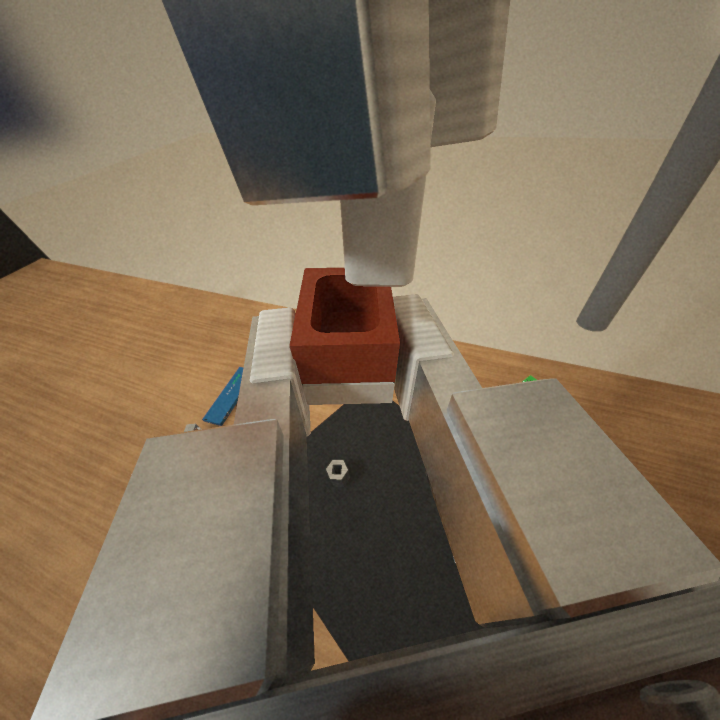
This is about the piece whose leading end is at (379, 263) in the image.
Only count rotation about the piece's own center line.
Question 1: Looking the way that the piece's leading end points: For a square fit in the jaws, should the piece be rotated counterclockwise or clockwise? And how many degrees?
28° clockwise

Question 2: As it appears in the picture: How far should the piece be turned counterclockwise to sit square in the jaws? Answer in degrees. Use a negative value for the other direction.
-28

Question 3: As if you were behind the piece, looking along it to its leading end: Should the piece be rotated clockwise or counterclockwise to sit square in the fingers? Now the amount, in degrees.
28° clockwise
